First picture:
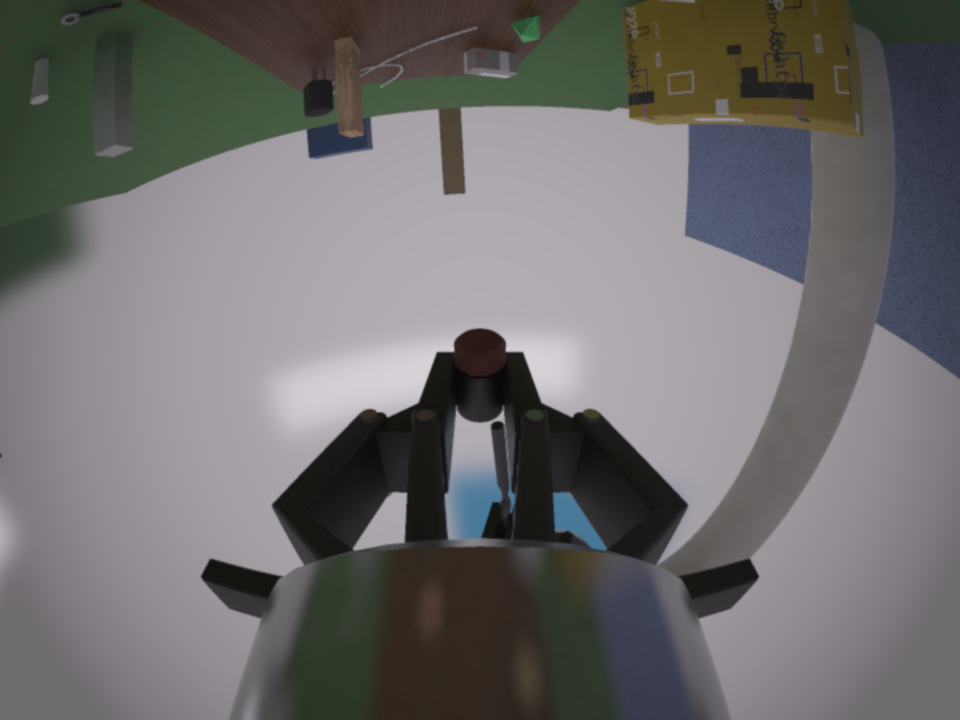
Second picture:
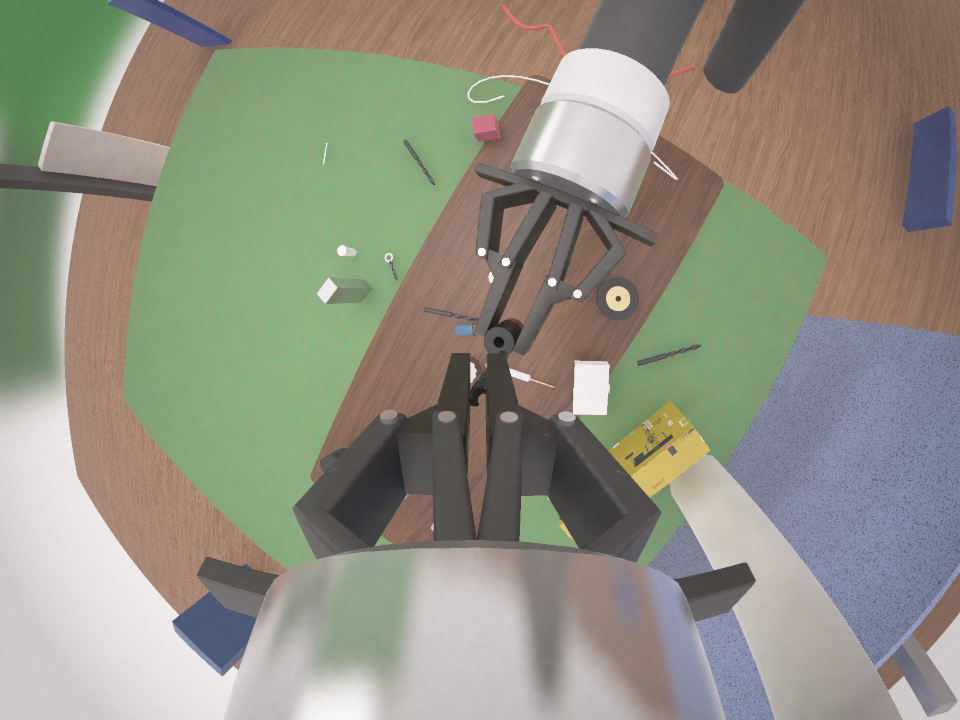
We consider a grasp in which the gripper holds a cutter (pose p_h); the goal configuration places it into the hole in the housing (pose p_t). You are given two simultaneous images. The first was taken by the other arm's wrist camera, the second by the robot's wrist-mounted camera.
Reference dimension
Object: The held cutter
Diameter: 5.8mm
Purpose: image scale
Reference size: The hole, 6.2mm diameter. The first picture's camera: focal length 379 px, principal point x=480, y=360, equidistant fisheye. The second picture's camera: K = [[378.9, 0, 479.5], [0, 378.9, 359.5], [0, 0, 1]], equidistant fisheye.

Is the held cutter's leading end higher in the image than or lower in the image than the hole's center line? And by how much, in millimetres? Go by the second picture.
3.9 mm lower

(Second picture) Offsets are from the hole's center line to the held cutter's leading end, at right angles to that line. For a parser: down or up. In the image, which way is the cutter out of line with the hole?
down

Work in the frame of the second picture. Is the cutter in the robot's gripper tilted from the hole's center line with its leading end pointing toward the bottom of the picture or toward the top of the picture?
Down

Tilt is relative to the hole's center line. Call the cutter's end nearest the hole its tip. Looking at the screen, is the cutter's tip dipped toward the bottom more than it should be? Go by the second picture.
Yes

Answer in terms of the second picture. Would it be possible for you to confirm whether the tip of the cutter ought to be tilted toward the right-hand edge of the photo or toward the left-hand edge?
It ought to be tilted toward the right-hand edge.

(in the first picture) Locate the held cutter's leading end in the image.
x=497, y=424

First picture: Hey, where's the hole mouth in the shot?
x=480, y=406

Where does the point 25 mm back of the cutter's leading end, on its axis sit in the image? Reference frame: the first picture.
x=501, y=467

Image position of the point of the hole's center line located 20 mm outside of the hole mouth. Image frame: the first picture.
x=480, y=441

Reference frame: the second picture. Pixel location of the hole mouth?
x=498, y=342

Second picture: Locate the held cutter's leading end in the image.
x=503, y=355

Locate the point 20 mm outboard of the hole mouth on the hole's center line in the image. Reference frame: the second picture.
x=487, y=351

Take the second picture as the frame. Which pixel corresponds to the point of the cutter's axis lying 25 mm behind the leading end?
x=496, y=365

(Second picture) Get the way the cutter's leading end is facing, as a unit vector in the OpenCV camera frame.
[0.19, -0.20, 0.96]

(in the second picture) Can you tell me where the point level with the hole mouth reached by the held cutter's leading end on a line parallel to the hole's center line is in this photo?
x=508, y=350

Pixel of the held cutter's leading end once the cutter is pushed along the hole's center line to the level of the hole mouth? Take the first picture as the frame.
x=498, y=404

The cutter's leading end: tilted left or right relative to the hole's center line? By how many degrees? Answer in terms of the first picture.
6° left

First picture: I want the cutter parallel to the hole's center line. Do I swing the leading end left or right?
Right
